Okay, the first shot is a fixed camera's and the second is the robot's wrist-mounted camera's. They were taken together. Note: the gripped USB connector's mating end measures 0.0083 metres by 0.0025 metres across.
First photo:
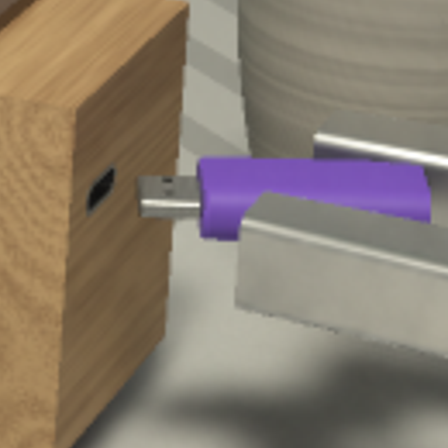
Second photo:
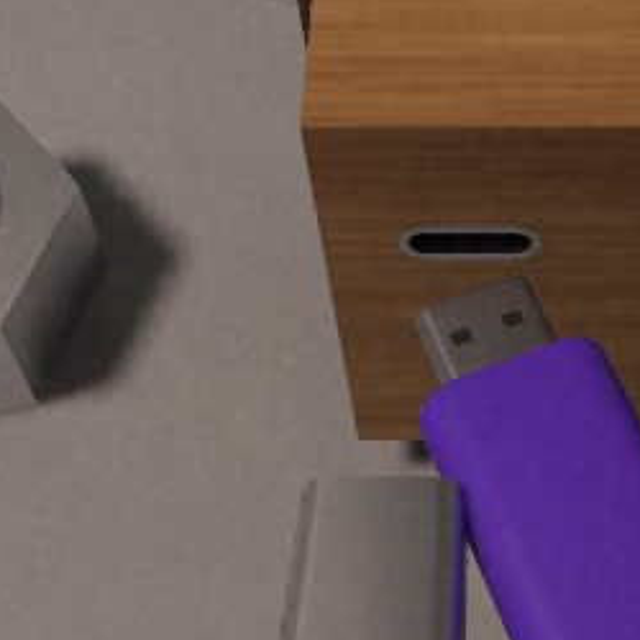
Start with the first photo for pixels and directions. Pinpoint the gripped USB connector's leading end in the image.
[138, 196]
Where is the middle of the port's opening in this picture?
[100, 189]
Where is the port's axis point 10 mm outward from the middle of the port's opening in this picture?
[183, 205]
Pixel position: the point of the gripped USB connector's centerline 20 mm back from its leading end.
[313, 200]
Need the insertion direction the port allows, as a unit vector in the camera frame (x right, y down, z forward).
[-0.96, -0.16, 0.24]
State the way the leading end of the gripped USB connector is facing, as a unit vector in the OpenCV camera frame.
[-0.99, -0.04, -0.14]
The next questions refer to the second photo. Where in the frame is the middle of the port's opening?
[470, 242]
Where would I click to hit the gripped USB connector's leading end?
[469, 297]
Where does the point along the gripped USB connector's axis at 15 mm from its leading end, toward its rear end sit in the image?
[556, 484]
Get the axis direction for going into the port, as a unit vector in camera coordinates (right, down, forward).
[0.00, -0.82, 0.57]
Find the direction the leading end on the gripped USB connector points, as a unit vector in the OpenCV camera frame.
[-0.39, -0.75, 0.53]
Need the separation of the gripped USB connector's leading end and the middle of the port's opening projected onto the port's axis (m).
0.004
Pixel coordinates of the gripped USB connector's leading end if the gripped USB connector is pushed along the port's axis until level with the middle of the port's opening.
[470, 242]
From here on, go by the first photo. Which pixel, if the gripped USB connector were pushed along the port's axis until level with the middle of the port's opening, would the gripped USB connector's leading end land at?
[101, 188]
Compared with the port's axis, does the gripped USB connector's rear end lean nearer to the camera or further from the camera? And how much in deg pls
21° further
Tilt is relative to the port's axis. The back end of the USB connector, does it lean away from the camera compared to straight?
Yes
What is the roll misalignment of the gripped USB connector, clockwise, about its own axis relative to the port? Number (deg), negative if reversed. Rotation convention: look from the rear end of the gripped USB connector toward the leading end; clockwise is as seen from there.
0
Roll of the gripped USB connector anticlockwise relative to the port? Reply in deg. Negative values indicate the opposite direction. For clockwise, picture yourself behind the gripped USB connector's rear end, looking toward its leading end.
0
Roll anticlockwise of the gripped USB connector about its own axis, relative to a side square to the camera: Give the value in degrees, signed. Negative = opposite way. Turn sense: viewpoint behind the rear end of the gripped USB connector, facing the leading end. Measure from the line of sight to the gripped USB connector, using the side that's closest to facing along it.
+23
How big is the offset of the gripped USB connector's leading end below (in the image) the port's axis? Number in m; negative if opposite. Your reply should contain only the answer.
0.000
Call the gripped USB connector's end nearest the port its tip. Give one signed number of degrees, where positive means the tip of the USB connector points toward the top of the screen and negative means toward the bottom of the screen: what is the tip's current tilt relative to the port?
-9
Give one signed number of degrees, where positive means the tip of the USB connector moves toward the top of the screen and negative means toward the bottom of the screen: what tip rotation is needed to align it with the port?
9
